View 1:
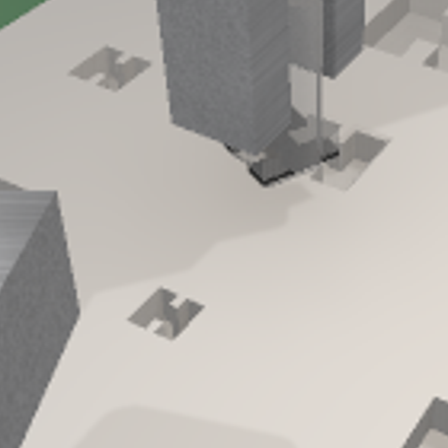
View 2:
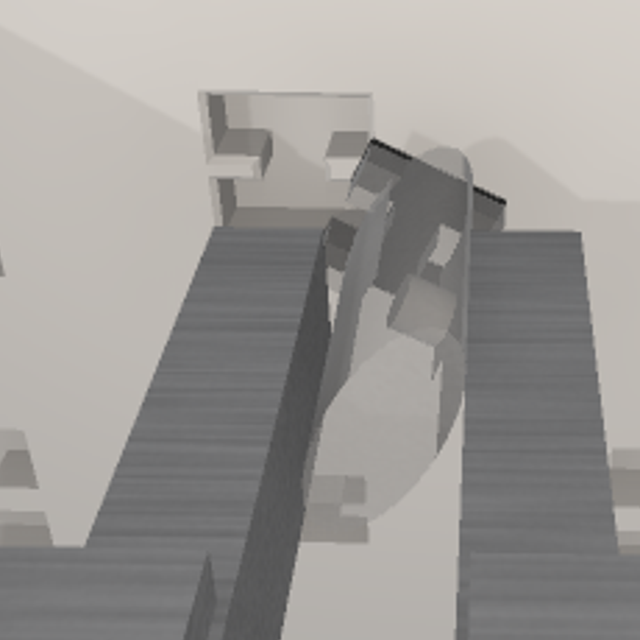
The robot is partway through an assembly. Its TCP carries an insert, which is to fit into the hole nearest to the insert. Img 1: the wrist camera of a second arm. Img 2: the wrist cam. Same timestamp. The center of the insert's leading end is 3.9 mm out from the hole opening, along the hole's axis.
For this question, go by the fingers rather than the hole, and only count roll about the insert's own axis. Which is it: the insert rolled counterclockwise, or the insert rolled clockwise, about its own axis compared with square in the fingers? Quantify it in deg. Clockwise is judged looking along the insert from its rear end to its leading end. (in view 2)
Clockwise, 27°
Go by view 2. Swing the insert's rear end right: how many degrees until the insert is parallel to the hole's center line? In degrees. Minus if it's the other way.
-1
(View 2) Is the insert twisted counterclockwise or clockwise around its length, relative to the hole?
Clockwise
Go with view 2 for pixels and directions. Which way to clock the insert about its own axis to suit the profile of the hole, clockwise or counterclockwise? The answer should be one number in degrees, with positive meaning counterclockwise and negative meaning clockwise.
27
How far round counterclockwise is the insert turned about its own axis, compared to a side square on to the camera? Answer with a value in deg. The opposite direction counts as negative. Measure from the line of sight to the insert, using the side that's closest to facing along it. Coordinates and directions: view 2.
-19
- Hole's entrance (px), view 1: [326, 148]
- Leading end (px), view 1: [279, 169]
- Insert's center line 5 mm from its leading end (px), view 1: [278, 151]
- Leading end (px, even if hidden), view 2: [410, 204]
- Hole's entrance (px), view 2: [291, 172]
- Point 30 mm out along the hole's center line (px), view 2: [246, 294]
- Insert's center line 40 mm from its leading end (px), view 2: [386, 390]
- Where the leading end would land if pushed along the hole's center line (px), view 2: [413, 190]
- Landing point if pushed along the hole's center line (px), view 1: [279, 183]
